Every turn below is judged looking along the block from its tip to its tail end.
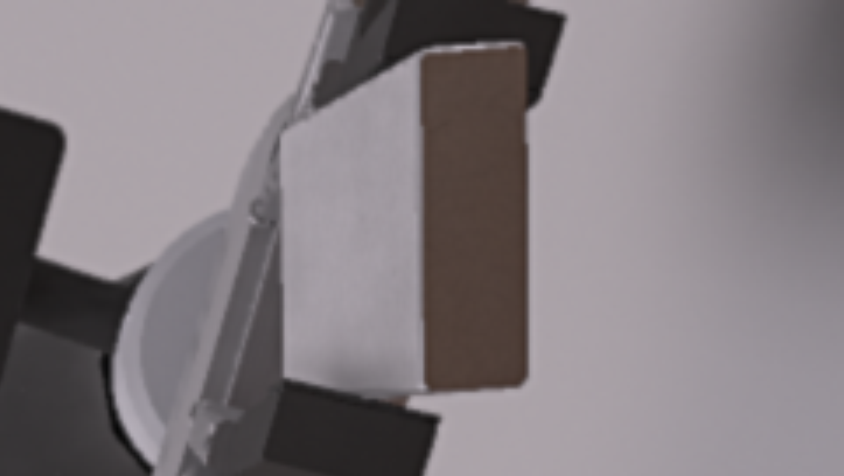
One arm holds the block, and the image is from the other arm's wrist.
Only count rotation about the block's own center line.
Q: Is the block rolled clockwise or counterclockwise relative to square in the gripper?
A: counterclockwise
